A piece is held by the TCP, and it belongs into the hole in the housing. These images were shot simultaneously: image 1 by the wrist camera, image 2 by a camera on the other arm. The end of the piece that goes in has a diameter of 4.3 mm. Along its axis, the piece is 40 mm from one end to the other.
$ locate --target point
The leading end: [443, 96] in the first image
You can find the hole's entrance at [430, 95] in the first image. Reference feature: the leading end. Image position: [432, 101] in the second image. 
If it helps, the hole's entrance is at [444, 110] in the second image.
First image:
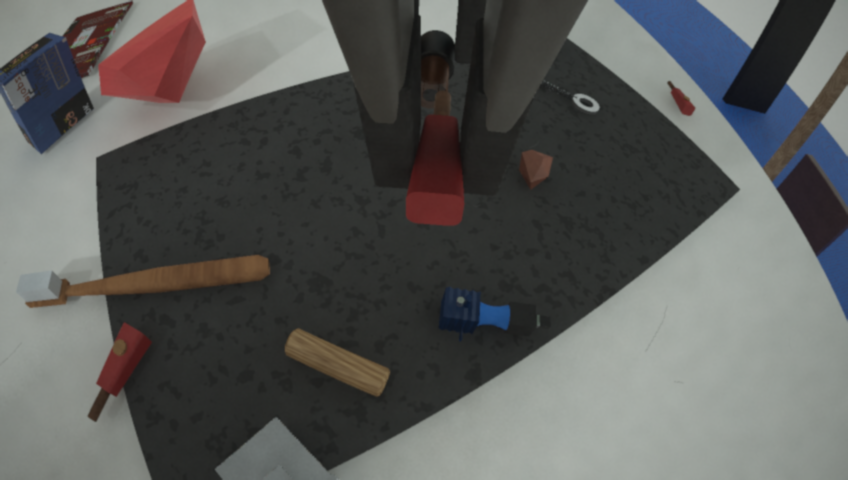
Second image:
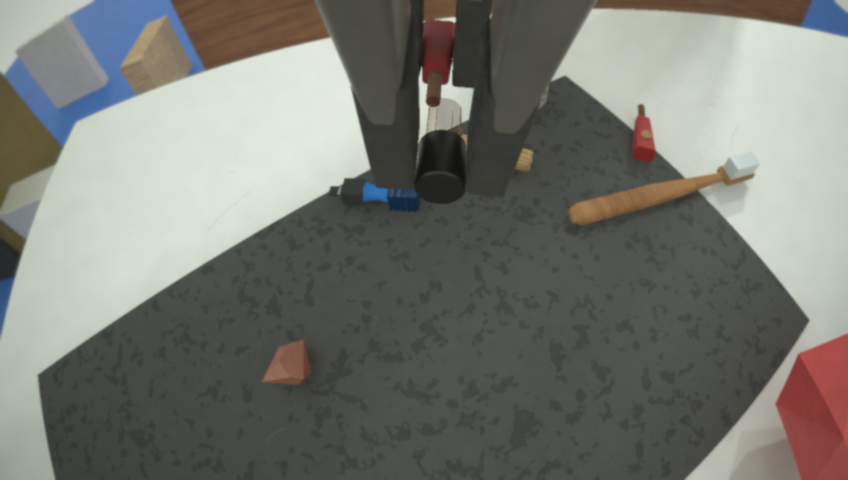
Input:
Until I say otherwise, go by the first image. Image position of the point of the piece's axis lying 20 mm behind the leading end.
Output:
[439, 145]

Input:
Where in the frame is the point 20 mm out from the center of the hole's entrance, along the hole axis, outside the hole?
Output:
[425, 142]

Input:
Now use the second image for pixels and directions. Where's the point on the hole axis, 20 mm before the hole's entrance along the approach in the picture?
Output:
[447, 70]

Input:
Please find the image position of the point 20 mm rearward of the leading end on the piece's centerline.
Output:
[436, 63]

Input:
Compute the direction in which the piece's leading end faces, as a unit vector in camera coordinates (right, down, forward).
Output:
[-0.08, 0.85, -0.52]

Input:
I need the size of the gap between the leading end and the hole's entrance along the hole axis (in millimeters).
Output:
2.0

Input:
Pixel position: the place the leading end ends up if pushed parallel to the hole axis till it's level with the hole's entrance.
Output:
[432, 106]

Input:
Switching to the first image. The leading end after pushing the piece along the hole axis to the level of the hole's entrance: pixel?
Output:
[443, 92]

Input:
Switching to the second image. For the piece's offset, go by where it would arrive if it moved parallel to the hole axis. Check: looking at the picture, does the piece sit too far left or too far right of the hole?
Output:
Too far left

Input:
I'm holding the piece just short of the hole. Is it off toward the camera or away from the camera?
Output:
It's off toward the camera.

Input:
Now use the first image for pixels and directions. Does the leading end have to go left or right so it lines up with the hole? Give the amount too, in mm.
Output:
3.5 mm left

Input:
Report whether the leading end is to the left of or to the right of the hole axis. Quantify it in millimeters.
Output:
3.5 mm right
